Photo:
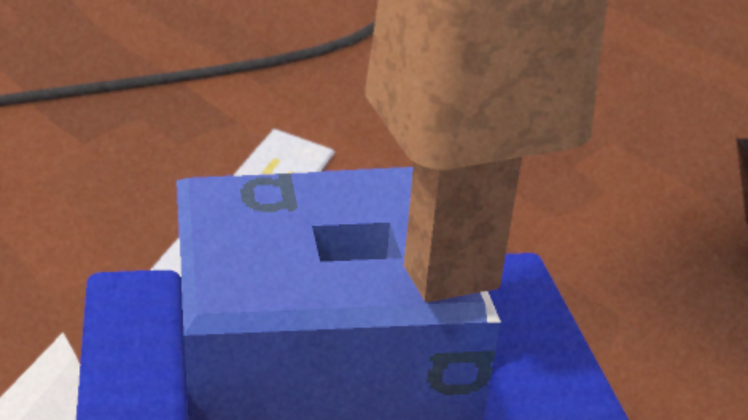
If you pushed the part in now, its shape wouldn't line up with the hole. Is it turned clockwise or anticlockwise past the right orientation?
It's turned anticlockwise past it.
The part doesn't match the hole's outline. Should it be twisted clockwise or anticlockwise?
clockwise
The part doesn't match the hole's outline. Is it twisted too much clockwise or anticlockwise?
anticlockwise
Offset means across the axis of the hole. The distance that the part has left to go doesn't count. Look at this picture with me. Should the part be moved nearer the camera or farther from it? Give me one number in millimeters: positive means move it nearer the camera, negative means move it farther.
-5.7 mm
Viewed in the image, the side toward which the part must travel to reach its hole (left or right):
Left
